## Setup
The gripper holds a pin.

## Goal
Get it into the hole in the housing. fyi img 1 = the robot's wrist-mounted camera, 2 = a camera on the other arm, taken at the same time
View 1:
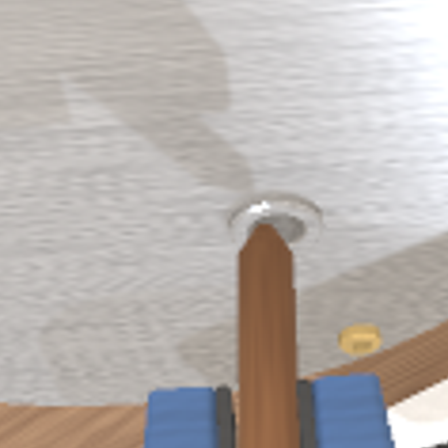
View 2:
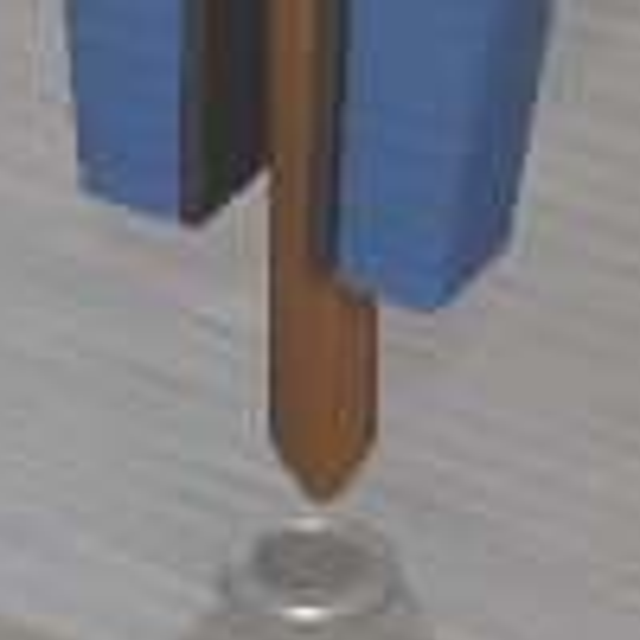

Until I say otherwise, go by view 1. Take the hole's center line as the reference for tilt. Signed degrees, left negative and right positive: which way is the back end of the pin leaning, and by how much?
-2°

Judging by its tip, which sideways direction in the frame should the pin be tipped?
Left

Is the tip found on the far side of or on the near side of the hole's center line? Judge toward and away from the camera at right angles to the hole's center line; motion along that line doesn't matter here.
near side

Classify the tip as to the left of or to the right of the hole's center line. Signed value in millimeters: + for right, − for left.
-1

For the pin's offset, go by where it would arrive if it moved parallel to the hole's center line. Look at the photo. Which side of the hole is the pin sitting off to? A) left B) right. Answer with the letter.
A
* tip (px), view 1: (264, 228)
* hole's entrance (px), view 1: (276, 232)
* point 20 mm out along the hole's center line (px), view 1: (289, 392)
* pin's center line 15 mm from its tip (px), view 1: (267, 350)
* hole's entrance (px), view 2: (308, 557)
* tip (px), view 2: (323, 491)
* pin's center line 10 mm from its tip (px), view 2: (323, 342)
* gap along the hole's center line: 2 mm
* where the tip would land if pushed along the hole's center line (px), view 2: (321, 517)
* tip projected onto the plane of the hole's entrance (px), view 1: (263, 214)

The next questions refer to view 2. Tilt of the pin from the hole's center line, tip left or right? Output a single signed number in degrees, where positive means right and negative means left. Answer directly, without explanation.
2
